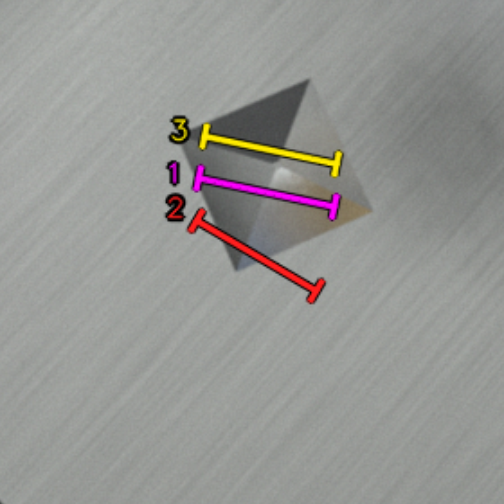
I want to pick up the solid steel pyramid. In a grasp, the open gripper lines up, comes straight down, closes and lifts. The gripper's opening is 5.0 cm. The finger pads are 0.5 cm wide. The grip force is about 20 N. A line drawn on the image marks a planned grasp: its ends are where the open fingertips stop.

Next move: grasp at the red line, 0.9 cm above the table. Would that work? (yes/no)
no
